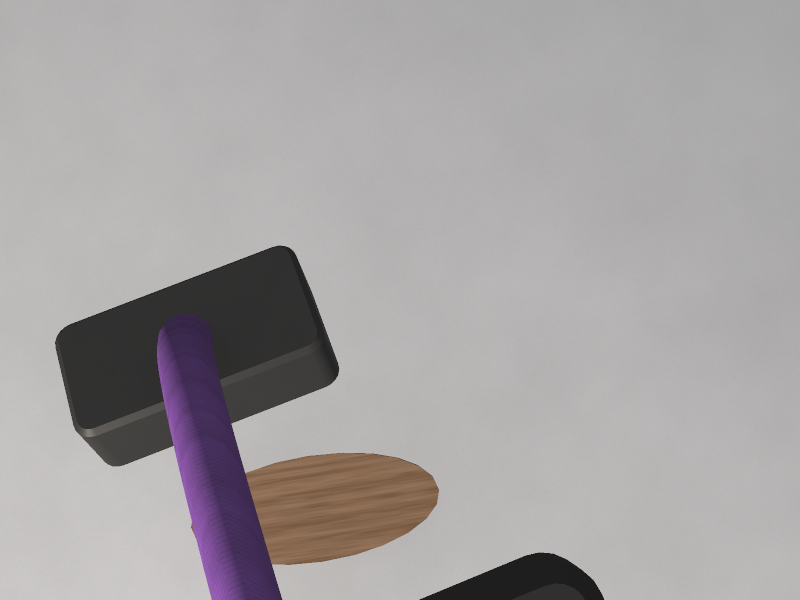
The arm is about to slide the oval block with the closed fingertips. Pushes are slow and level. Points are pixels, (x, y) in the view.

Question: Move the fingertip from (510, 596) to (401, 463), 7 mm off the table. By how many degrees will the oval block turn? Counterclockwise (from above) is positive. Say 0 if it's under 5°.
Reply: 29
